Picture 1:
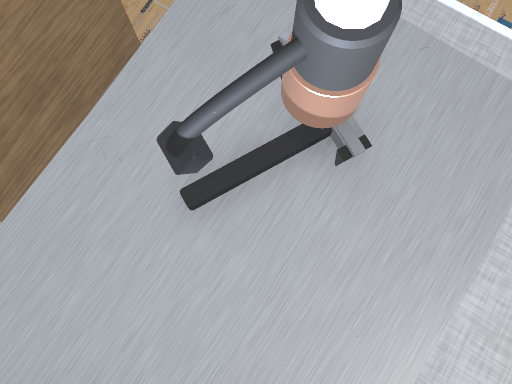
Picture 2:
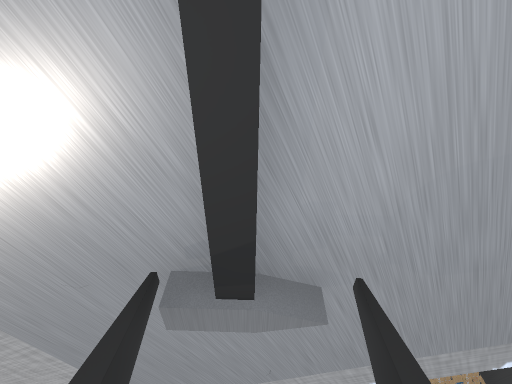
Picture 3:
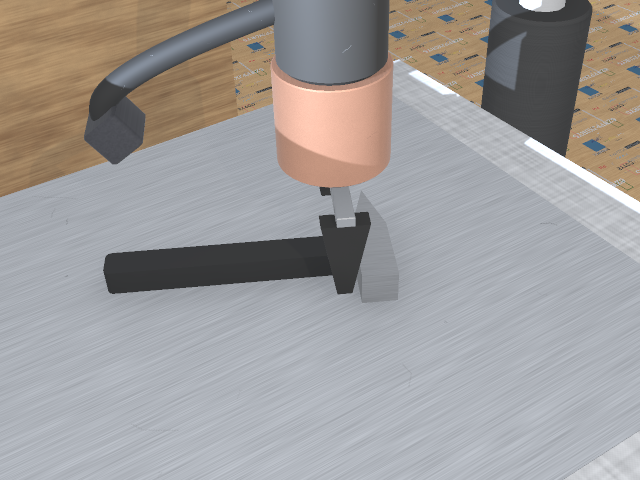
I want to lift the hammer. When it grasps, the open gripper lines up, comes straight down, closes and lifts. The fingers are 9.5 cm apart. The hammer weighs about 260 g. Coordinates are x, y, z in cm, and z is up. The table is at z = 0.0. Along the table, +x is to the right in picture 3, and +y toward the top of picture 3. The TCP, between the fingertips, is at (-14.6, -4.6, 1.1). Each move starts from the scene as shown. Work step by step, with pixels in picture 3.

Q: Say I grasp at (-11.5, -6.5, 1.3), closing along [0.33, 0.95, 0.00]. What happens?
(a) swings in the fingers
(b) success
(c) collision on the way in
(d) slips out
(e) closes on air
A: Open fingertips: (364, 309) and (407, 211)
Their height above the table: 1.3 cm
Way in: clear.
The fingers overlap it by 0.9 cm from their tips.
They meet a corner or a slope.
That's too steep for friction to hold.
Answer: d

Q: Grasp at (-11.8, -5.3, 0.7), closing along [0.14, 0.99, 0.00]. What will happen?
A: Open fingertips: (374, 304) and (387, 205)
Their height above the table: 0.7 cm
Way in: clear.
The fingers overlap it by 1.5 cm from their tips.
They meet a corner or a slope.
That's too steep for friction to hold.
Answer: It slips out as the fingers close.

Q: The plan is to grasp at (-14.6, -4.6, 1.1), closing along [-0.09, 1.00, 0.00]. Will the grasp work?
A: Open fingertips: (327, 195) and (344, 291)
Their height above the table: 1.1 cm
Way in: clear.
The fingers overlap it by 0.5 cm from their tips.
Width at the pads: 1.9 cm
Once gripped, the pads press on it head-on.
Weight: about 260 g
Center of mass: (357, 252), 1.2 cm horizontally from the middle of where it's gripped
The pads can hold that.
Answer: Yes.

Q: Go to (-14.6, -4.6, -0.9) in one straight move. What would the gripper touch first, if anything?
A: Path of the gripper's tip: (335, 240) to (336, 265)
Height above the table: 1.1 cm to -0.9 cm
After 1.2 cm, a finger hits the table at (322, 209).
Answer: The table

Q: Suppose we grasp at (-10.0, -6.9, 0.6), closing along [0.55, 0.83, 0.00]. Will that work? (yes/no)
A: Open fingertips: (372, 316) and (448, 227)
Their height above the table: 0.6 cm
Way in: clear.
The fingers overlap it by 1.5 cm from their tips.
They meet a corner or a slope.
That's too steep for friction to hold.
Answer: no
